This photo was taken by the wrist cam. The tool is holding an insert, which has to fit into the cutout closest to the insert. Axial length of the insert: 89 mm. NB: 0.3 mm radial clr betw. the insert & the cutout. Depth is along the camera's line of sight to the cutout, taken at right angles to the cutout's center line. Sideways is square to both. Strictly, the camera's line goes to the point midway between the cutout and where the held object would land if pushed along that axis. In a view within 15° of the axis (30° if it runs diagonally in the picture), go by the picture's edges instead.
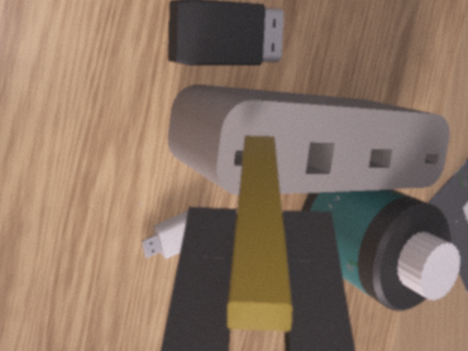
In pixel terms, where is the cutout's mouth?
(247, 158)

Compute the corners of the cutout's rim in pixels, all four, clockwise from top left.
(235, 150), (261, 150), (259, 165), (233, 166)

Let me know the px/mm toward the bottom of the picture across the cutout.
2.9

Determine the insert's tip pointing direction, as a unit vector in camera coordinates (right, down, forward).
[0.02, -0.21, 0.98]

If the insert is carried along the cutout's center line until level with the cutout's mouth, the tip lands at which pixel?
(250, 139)

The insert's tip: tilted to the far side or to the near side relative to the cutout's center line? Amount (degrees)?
27 degrees to the far side

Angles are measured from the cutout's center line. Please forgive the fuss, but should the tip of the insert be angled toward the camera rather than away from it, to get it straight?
Yes

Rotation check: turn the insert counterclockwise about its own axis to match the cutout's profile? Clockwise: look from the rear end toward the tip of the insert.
No

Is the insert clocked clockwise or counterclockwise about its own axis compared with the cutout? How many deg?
8 degrees counterclockwise
